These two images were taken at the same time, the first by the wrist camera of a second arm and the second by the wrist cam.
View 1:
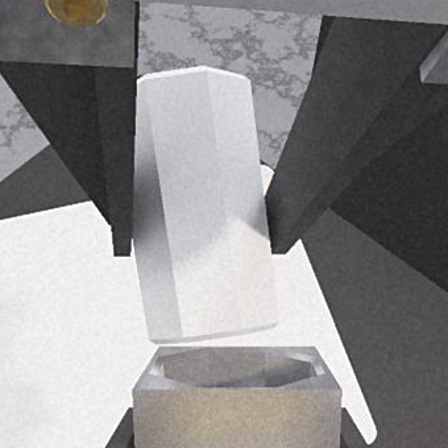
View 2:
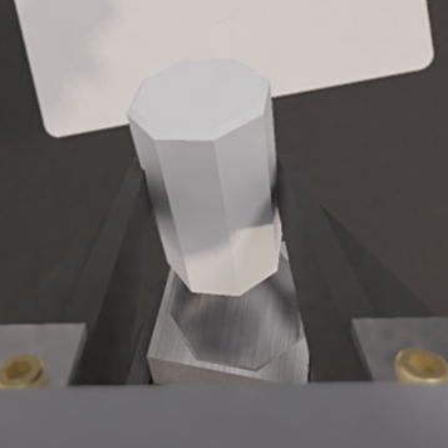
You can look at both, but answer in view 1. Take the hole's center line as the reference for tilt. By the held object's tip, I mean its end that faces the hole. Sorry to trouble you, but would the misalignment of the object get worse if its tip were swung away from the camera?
No

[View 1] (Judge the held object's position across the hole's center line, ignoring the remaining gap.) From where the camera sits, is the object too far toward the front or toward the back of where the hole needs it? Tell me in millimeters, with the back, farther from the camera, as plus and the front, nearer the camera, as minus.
+9.5 mm

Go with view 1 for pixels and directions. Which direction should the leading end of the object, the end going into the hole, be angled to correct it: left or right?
left

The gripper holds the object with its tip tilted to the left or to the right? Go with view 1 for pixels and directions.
The tip is tilted to the right.

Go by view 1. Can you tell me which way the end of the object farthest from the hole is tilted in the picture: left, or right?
Left

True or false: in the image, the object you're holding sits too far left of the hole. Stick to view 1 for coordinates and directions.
True
